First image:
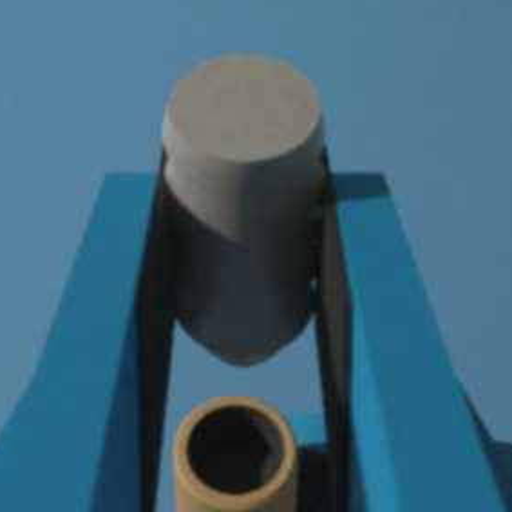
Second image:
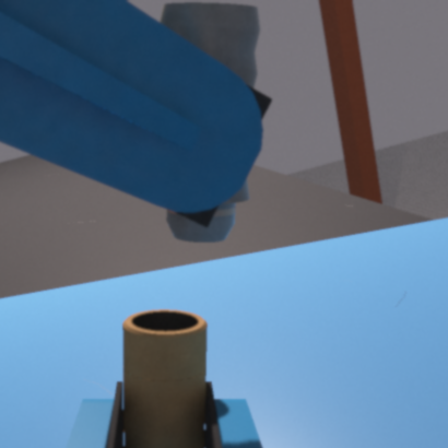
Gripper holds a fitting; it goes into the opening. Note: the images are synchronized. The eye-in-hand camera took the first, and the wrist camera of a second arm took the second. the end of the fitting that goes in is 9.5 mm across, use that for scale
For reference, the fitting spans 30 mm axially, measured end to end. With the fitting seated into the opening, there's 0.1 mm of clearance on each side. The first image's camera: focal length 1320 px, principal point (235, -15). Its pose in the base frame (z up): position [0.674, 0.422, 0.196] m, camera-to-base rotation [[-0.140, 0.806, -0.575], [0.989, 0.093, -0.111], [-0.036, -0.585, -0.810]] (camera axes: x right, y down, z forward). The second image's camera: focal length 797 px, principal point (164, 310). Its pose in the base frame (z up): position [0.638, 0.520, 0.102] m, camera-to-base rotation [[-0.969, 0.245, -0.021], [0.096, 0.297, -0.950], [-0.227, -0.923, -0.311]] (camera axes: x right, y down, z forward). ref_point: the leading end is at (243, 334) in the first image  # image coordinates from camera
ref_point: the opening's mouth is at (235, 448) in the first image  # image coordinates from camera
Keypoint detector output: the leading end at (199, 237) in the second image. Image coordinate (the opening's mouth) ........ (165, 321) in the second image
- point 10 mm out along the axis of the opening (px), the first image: (235, 391)
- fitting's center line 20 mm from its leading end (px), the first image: (243, 191)
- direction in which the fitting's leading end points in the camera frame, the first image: [0.00, 0.77, 0.63]
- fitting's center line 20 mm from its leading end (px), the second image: (206, 88)
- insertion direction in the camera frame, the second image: [-0.01, 0.96, 0.30]
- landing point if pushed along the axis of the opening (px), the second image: (198, 320)
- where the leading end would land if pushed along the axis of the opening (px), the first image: (243, 405)
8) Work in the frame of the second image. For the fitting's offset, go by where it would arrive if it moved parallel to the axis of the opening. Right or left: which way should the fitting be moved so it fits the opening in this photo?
left
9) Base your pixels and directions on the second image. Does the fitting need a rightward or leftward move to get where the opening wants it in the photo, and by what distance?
Leftward, 4.8 mm
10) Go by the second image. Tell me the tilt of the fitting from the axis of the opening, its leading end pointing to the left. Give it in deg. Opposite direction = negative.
+2
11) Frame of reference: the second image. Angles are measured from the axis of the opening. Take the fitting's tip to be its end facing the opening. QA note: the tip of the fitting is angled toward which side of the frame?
Left
